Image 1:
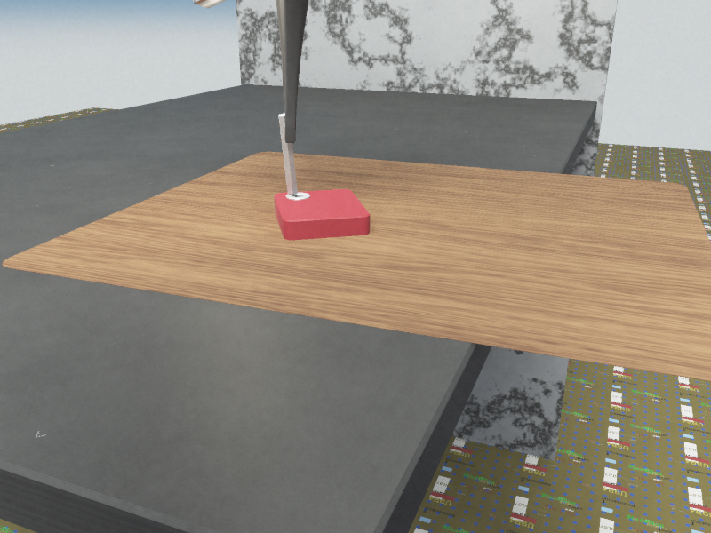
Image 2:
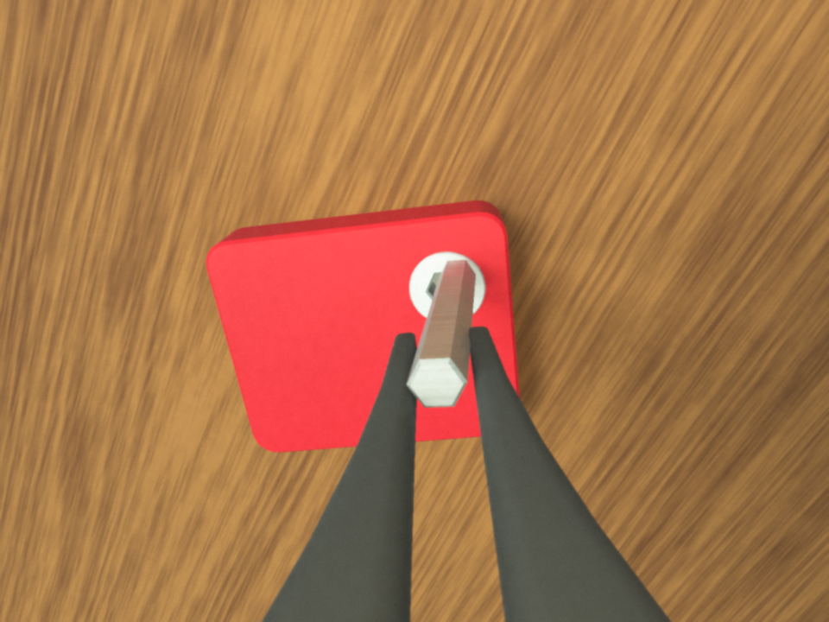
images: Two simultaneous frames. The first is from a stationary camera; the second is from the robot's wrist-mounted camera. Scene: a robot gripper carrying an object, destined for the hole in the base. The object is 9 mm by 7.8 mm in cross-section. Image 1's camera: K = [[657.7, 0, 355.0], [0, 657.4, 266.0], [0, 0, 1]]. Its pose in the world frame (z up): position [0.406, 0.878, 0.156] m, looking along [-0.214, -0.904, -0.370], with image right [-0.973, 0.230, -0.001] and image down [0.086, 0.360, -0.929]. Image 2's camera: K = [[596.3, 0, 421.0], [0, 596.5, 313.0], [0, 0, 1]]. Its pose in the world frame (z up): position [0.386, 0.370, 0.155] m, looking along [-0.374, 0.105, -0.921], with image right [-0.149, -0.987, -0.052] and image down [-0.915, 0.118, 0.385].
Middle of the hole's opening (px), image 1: (298, 195)
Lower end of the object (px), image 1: (292, 193)
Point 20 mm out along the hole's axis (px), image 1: (297, 170)
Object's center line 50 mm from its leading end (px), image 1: (285, 130)
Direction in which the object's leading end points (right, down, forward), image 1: [0.07, 0.90, 0.42]
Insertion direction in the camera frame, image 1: [0.00, 0.93, 0.37]
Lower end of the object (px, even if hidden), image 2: (457, 275)
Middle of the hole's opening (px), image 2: (447, 289)
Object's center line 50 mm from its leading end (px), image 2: (442, 353)
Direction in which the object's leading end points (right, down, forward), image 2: [0.11, -0.32, 0.94]
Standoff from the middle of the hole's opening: 1.4 mm
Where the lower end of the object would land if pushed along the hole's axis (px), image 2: (457, 273)
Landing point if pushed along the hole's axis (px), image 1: (292, 194)

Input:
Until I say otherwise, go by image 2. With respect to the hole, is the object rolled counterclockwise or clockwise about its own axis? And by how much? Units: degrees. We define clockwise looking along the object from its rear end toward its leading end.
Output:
Clockwise, 2°

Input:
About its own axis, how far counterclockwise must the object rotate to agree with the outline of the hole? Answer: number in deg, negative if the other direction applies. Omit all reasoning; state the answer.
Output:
2

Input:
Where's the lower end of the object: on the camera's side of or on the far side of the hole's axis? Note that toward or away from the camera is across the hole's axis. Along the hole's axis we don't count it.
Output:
Camera's side

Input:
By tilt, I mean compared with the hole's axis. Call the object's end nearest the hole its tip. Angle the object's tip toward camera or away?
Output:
toward

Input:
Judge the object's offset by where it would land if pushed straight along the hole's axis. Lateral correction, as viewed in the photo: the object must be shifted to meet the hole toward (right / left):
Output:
Left

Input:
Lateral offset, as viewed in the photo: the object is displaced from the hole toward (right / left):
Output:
Right

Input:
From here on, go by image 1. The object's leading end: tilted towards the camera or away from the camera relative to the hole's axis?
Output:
Away

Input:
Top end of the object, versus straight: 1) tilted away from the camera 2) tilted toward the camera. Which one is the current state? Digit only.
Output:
2
